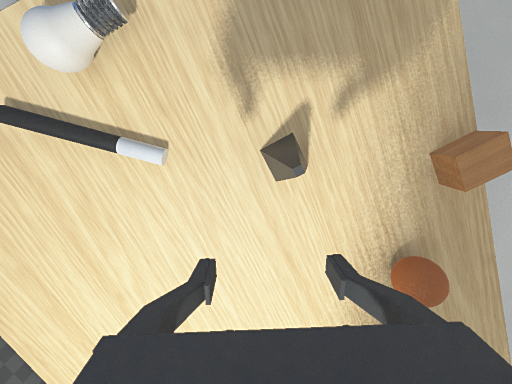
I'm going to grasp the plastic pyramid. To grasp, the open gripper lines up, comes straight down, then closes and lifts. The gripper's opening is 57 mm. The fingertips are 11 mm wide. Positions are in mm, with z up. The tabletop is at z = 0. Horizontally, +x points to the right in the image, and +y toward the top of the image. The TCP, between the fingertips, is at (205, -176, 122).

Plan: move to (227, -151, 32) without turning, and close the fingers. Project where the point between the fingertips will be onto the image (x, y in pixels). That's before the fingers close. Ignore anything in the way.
(286, 180)

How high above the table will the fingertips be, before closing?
32 mm

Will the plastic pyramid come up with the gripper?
No

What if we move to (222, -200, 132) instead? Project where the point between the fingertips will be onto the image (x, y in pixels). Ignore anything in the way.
(304, 317)

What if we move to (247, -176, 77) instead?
(324, 227)

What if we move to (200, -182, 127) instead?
(260, 281)

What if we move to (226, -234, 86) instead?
(292, 304)

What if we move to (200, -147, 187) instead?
(276, 328)

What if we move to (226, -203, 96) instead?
(298, 278)

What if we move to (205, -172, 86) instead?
(266, 229)

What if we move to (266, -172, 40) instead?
(332, 205)
